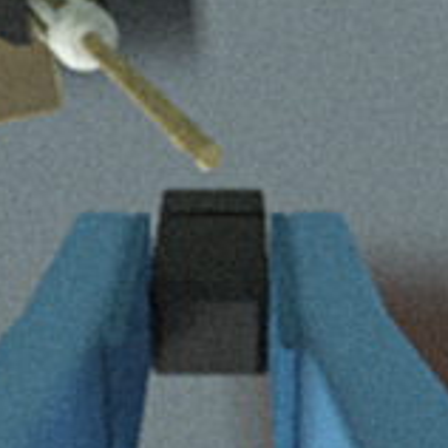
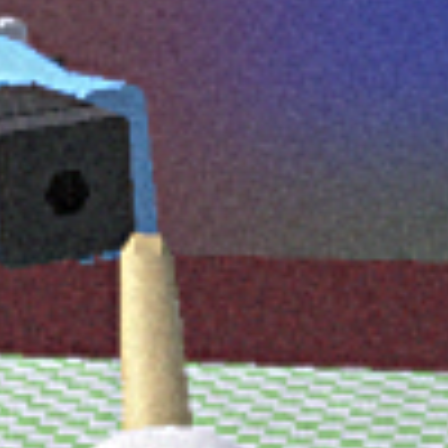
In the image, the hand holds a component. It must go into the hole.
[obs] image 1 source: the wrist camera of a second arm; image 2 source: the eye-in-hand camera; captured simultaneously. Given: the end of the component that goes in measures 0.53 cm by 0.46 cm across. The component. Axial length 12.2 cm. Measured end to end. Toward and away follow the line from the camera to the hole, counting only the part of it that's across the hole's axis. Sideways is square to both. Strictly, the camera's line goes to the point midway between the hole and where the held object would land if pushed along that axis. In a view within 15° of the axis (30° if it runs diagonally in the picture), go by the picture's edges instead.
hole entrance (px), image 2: (67, 193)

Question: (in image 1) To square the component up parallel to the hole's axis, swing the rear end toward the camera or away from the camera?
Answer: toward

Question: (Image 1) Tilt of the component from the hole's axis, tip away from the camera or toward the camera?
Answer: toward
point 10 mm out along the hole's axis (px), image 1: (215, 201)
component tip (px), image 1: (210, 157)

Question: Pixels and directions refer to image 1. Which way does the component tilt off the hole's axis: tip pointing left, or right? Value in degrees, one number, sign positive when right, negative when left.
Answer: 23.3

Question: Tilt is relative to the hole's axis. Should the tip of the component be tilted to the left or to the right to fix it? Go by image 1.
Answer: The tip should be tilted to the left.

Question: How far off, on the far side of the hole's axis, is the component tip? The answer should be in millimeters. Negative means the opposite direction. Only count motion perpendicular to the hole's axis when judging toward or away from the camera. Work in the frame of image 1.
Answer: -1.9

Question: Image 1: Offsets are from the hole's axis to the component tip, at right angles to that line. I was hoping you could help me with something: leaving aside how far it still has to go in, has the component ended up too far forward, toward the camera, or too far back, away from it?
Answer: forward
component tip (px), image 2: (146, 255)
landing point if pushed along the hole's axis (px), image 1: (207, 220)
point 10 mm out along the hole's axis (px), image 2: (104, 210)
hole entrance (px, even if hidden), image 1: (213, 230)
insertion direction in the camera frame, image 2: [-0.41, -0.22, 0.89]
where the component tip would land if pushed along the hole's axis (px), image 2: (60, 211)
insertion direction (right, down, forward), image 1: [-0.02, 0.44, -0.90]
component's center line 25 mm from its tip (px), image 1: (164, 113)
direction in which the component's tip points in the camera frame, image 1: [0.38, 0.37, -0.85]
